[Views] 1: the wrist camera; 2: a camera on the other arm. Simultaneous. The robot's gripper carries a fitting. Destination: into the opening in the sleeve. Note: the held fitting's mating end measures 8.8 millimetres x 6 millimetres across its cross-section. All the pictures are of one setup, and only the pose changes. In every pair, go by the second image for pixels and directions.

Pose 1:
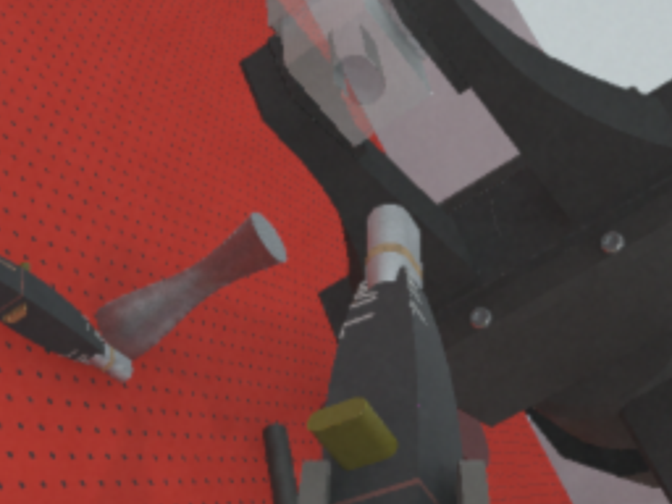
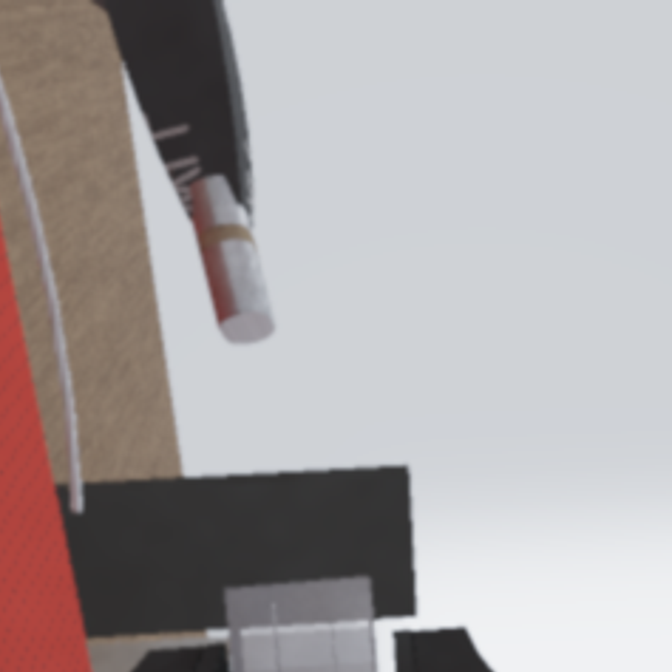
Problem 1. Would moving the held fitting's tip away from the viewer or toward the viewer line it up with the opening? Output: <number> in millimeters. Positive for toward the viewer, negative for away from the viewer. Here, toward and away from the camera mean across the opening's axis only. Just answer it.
-7
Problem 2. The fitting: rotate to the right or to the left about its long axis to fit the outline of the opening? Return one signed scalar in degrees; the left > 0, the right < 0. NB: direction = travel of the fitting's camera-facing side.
-8

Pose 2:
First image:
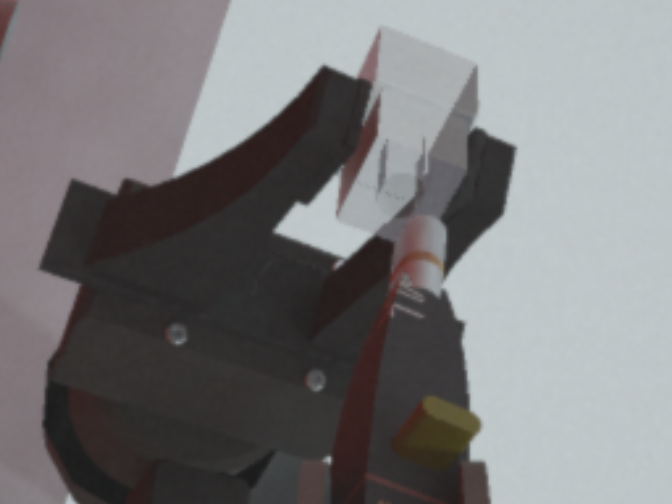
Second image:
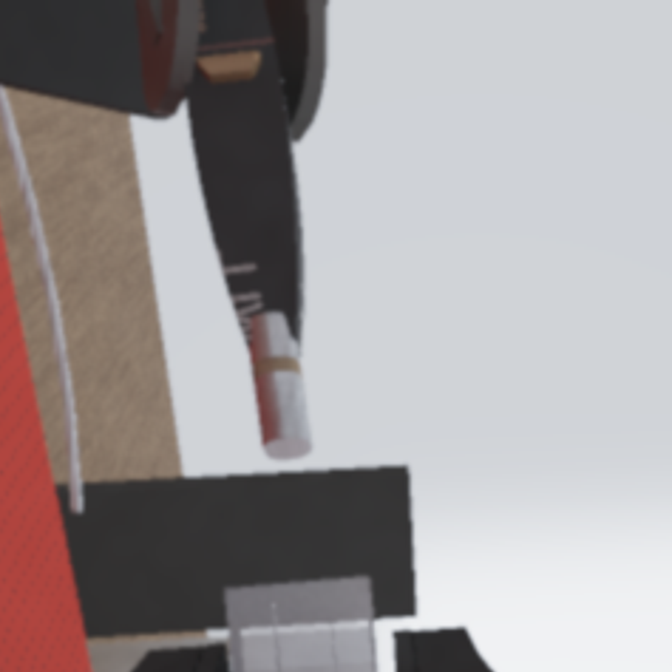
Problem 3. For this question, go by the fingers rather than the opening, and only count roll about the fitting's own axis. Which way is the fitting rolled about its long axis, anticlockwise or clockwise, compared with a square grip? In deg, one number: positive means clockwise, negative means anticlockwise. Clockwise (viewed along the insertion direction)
26
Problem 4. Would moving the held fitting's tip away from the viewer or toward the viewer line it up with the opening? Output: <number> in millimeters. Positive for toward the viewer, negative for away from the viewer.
9
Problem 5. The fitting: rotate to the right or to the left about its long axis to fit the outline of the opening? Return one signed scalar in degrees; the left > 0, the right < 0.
-3

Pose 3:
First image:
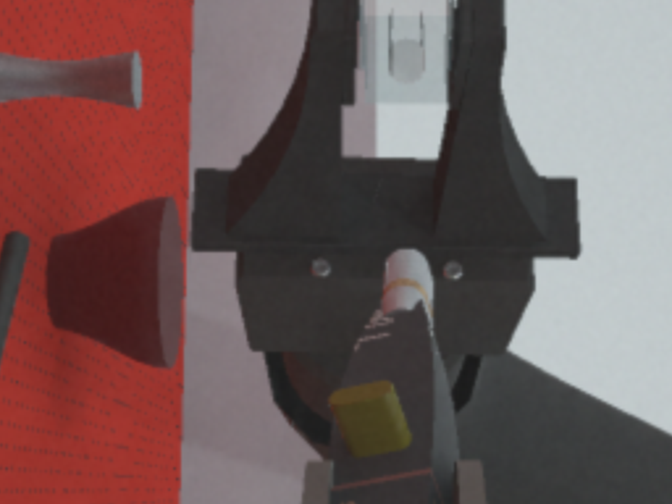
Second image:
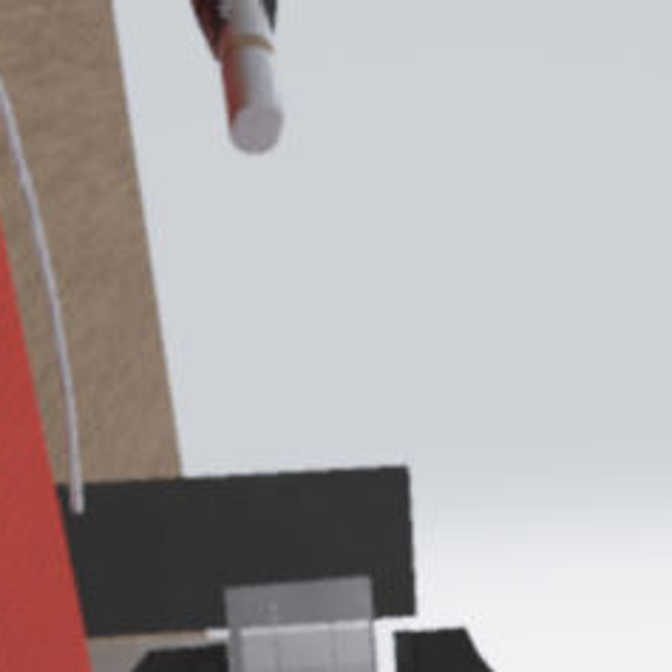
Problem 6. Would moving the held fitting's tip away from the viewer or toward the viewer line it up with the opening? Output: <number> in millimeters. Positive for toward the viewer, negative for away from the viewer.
0
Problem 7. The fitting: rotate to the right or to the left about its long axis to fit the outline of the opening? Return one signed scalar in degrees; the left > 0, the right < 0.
16
